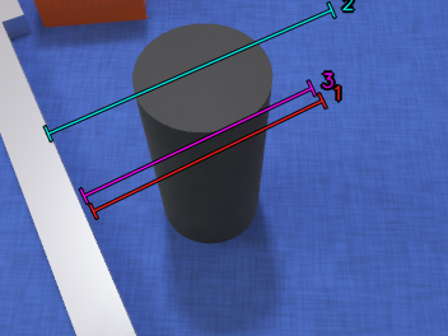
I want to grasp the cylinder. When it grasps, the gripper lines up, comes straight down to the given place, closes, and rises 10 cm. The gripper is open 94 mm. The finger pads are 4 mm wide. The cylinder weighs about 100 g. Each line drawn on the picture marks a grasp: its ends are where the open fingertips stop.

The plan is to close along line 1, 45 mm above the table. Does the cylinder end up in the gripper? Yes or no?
Yes
